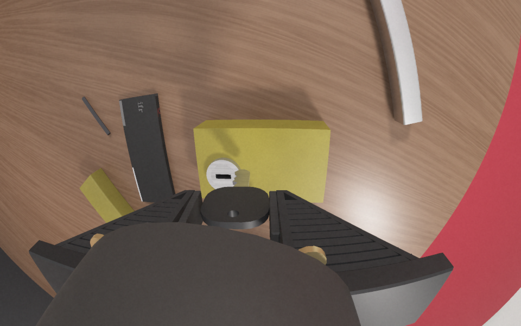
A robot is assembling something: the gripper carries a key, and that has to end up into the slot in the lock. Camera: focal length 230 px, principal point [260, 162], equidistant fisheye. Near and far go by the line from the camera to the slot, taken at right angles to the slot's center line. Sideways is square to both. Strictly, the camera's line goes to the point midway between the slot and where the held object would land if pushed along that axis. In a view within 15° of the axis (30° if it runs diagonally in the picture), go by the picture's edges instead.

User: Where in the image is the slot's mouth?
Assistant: [223, 176]
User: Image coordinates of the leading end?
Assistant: [242, 171]
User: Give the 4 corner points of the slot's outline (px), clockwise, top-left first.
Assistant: [215, 174], [230, 174], [231, 179], [216, 178]
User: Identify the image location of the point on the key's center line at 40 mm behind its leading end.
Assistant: [233, 219]
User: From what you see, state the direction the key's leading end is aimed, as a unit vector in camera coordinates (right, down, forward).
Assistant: [0.01, -0.38, 0.93]
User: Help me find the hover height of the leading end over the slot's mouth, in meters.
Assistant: 0.0036 m
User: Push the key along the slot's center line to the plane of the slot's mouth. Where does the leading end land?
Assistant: [243, 168]
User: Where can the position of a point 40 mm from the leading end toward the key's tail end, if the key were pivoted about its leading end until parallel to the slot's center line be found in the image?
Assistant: [223, 219]
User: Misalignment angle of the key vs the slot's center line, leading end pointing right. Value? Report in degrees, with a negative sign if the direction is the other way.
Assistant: -4
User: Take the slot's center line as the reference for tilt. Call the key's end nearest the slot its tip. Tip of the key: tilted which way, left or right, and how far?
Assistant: 4° to the left
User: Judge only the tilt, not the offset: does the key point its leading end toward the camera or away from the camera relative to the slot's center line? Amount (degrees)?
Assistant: Away, 2 deg
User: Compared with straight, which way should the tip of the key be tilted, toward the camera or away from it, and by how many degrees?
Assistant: Toward the camera, 2°
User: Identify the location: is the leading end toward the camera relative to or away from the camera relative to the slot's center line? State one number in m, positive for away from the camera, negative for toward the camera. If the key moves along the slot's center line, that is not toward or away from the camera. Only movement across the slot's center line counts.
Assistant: -0.0096
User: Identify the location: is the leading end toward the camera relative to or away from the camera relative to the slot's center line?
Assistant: Toward
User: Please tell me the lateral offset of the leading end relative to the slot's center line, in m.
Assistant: 0.0122 m
